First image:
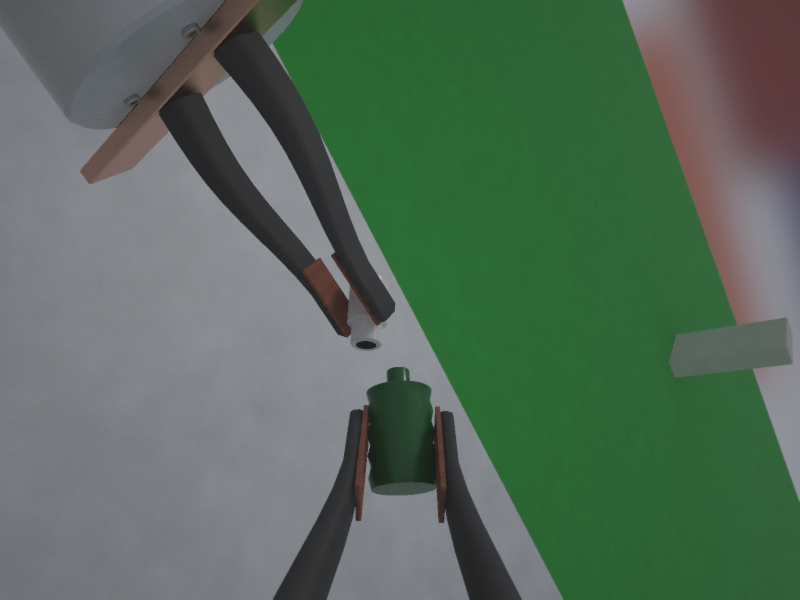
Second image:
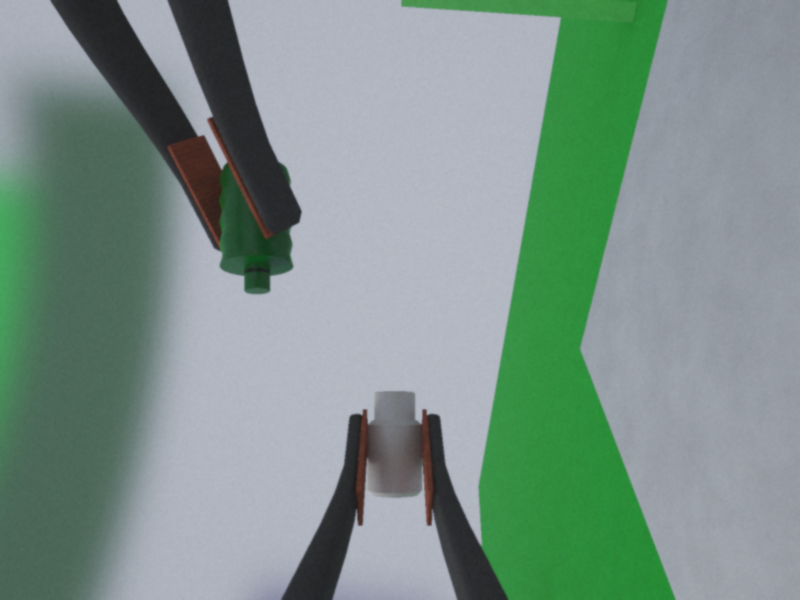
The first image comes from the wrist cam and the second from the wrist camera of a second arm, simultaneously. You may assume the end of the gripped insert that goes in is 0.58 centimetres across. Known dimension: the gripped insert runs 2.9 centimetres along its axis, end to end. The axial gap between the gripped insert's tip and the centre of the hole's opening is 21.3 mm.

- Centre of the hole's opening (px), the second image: (394, 392)
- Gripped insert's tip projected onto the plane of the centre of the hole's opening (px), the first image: (399, 296)
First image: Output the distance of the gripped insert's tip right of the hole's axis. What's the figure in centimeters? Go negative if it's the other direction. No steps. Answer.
0.9
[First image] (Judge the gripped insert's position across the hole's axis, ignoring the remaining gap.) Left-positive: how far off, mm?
-9 mm
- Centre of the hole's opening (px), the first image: (366, 345)
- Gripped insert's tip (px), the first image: (397, 371)
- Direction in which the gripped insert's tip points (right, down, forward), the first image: [-0.05, -0.87, 0.48]
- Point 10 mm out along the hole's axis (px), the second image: (394, 351)
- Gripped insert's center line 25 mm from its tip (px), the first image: (403, 471)
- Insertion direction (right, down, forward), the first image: [0.02, -0.89, 0.46]
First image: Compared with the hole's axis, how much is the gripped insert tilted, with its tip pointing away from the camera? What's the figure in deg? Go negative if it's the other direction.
2
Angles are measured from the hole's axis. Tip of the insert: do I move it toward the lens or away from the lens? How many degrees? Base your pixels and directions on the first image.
Toward the lens, 2°
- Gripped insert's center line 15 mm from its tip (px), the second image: (256, 227)
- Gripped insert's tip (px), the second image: (257, 291)
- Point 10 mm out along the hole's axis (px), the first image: (364, 374)
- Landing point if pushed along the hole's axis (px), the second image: (252, 388)
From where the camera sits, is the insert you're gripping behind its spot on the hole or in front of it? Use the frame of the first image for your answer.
In front
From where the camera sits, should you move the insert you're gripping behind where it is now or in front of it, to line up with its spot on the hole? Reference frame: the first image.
Behind
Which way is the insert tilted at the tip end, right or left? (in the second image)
Right
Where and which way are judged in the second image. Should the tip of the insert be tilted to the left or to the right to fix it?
The tip should be tilted to the left.
